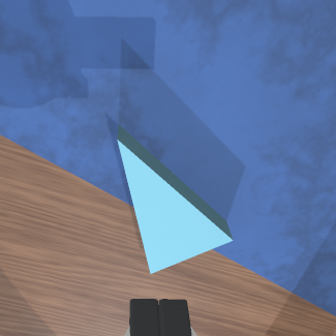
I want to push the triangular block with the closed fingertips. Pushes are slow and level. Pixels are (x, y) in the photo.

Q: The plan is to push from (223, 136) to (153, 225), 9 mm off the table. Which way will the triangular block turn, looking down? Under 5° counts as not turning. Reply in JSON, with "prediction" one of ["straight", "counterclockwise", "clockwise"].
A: {"prediction": "counterclockwise"}
